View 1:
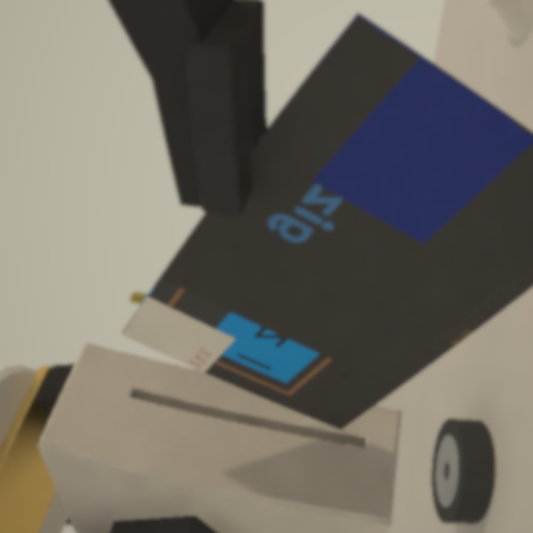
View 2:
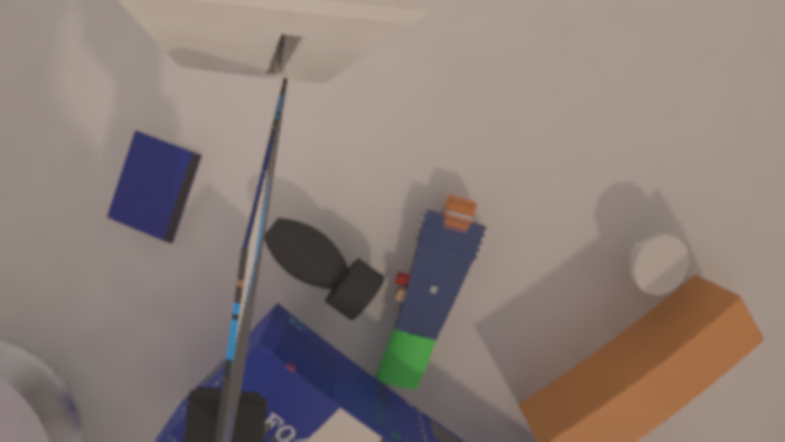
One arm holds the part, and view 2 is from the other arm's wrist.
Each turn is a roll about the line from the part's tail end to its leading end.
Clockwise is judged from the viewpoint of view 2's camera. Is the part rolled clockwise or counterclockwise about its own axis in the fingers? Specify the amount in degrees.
Clockwise, 5 deg

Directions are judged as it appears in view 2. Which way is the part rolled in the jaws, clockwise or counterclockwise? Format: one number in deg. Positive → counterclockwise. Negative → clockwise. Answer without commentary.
-5

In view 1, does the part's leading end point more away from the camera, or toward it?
Away

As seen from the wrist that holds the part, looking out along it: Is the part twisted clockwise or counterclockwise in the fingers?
Counterclockwise
